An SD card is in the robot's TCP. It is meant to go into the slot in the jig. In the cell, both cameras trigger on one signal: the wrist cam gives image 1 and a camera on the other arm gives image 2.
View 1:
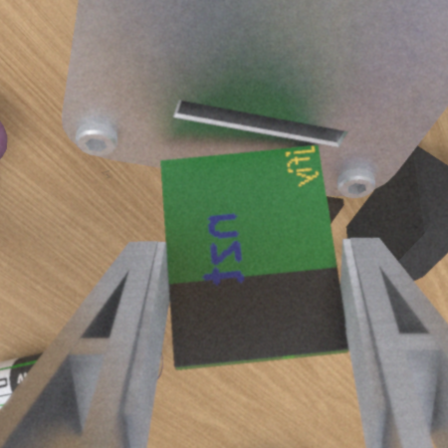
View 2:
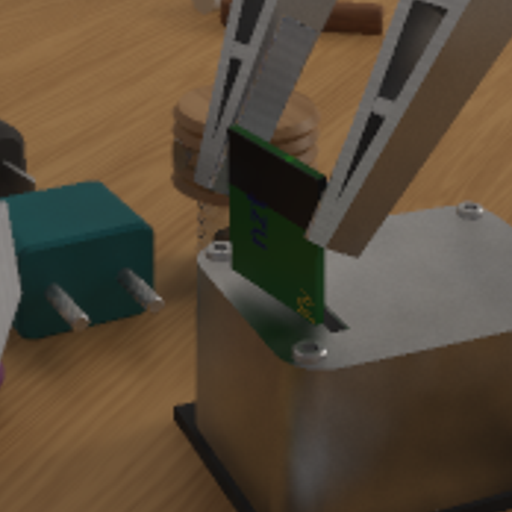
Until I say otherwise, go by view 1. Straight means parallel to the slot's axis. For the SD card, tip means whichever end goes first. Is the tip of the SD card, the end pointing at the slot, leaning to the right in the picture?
No

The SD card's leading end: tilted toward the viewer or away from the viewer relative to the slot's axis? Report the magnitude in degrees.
8.0 deg toward

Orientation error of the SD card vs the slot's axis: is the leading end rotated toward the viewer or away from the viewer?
toward

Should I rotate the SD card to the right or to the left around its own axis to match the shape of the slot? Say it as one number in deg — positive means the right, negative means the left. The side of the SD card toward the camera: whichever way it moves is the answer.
17.7

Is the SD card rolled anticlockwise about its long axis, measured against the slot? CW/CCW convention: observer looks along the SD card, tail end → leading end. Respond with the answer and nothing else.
yes

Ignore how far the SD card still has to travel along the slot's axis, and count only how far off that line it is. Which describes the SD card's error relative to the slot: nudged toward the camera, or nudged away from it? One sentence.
It's nudged away from the camera.

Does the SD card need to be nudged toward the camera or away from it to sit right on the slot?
Toward it
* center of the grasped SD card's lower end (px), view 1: (239, 155)
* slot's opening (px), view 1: (262, 124)
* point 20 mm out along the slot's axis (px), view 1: (265, 241)
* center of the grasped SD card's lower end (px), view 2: (276, 295)
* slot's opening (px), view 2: (310, 299)
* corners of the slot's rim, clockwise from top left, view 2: (275, 272), (290, 269), (347, 328), (332, 331)
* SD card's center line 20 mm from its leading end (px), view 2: (275, 207)
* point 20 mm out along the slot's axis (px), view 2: (315, 204)
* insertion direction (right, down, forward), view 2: [-0.05, 0.91, 0.41]
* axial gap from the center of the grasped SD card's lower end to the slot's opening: 1.3 mm
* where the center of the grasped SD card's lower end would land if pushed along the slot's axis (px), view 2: (276, 301)
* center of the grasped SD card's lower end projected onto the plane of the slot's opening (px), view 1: (239, 148)

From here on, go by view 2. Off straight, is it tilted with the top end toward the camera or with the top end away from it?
Top toward

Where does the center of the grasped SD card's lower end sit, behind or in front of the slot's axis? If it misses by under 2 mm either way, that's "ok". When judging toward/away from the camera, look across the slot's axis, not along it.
ok

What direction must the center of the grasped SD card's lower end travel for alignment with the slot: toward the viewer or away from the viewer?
away
